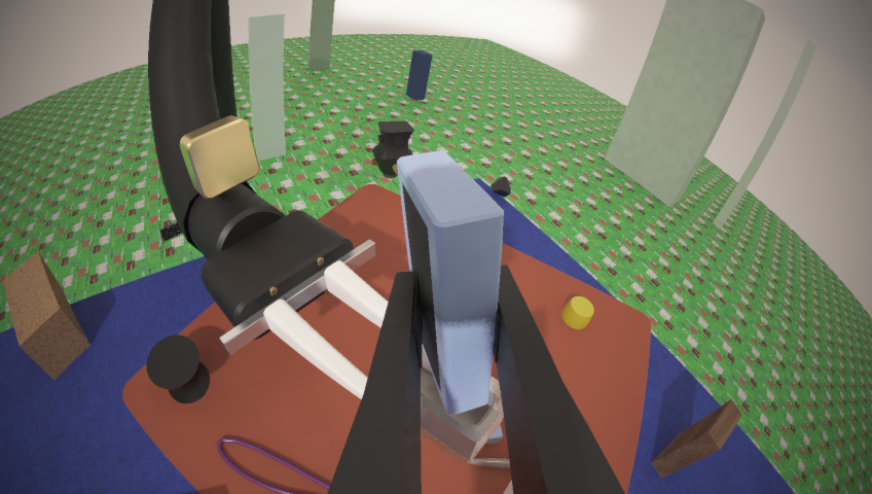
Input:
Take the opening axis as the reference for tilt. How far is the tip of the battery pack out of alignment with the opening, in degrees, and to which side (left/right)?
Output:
6 degrees, right

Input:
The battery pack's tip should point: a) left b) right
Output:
a

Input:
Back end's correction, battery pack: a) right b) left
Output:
a

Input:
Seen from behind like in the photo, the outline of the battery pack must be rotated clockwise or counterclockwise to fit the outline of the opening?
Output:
counterclockwise

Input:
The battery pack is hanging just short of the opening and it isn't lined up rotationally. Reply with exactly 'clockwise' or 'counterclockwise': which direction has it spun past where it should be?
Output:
clockwise

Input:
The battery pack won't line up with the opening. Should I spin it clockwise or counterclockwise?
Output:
Spin it 35° counterclockwise.

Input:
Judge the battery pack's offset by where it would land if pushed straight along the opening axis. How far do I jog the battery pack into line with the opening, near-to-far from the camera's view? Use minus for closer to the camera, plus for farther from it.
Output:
+1 mm

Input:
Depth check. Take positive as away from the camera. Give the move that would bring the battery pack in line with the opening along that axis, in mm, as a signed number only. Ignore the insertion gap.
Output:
+1

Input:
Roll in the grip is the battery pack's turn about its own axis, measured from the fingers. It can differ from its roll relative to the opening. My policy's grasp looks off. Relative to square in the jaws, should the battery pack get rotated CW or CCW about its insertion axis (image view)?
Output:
CW

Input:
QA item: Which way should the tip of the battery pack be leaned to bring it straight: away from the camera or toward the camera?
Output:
The tip should be leaned 3° away from the camera.

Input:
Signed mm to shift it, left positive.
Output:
3 mm
